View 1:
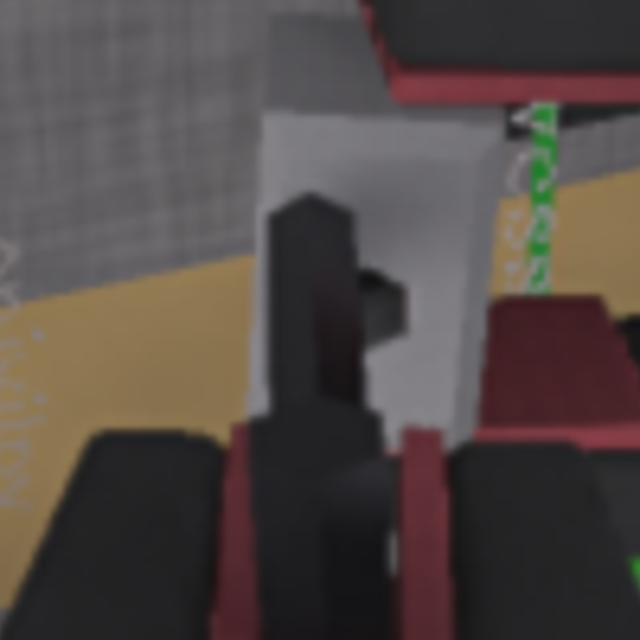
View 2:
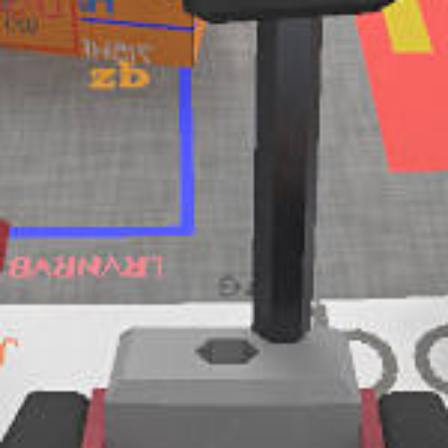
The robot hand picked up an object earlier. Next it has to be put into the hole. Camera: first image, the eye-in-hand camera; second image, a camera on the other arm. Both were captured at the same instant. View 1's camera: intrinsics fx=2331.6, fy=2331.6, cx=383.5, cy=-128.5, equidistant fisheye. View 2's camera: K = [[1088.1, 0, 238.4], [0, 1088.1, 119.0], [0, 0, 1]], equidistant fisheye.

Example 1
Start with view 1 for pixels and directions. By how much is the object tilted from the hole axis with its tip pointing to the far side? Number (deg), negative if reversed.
1
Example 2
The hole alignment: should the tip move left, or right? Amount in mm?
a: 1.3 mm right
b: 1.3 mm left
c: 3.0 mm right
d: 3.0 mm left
c
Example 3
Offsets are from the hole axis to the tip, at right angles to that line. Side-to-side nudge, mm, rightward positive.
3.0 mm
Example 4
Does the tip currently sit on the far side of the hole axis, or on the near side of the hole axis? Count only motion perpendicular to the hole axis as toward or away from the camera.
Near side
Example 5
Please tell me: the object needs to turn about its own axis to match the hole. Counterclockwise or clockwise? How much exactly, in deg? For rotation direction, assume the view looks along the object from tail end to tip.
Clockwise, 6°
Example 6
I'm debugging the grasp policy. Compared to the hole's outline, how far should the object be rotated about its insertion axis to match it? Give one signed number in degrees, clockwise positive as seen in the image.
6°
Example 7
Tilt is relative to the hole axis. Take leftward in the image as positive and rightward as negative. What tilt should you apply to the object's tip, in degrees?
-2°
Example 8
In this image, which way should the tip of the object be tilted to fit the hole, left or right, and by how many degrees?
Right, 2 degrees
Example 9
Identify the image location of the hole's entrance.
(363, 310)
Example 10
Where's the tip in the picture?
(311, 232)
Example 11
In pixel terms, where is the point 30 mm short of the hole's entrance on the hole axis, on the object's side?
(367, 632)
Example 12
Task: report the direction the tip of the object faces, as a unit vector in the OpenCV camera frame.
[-0.05, -0.32, 0.94]
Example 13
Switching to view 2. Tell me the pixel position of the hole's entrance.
(227, 350)
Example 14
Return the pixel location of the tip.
(281, 332)
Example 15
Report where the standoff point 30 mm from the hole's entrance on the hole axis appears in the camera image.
(226, 22)
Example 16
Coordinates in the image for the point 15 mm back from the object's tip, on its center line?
(285, 182)
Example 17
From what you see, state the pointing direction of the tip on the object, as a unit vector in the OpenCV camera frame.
[-0.01, 0.96, 0.29]
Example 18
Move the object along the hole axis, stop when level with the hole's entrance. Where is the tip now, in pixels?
(281, 334)
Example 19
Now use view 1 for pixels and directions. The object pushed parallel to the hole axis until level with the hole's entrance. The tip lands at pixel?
(311, 231)
